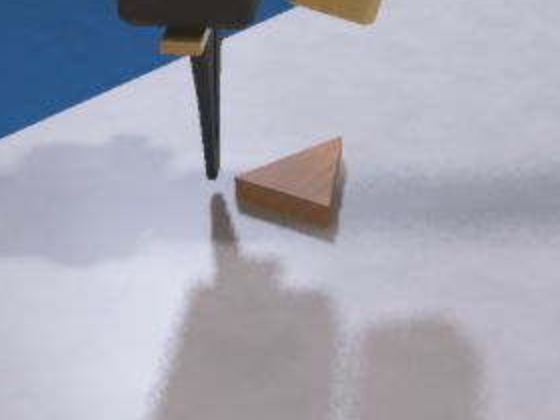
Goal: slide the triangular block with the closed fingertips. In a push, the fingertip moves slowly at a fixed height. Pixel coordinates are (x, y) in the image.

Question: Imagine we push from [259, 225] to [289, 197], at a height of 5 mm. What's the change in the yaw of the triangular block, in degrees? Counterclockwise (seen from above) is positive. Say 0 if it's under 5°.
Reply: 0
